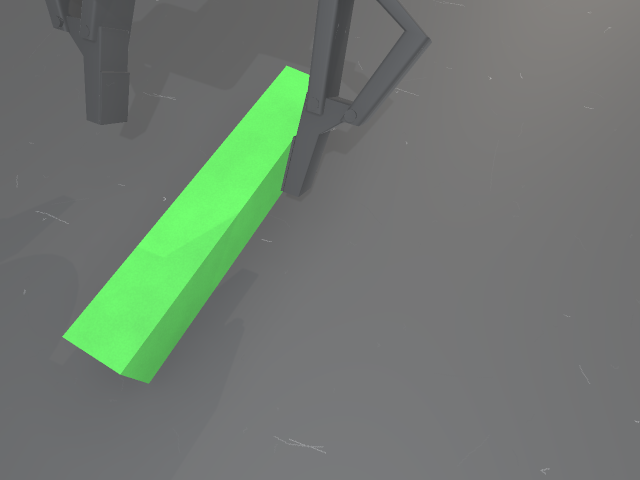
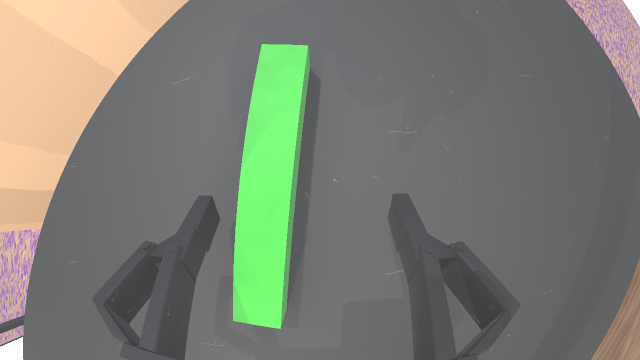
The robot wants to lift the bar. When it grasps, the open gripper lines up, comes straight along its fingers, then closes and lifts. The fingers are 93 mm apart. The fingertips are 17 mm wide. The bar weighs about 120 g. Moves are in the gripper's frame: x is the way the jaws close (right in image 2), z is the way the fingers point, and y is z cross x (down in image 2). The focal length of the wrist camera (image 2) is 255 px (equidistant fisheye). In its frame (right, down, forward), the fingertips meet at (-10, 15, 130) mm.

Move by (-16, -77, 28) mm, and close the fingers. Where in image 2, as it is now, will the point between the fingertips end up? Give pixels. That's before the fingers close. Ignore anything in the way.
(264, 45)

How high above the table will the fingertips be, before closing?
57 mm

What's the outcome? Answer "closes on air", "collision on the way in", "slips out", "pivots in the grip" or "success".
closes on air

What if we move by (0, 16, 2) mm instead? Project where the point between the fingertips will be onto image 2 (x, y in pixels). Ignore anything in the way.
(302, 226)
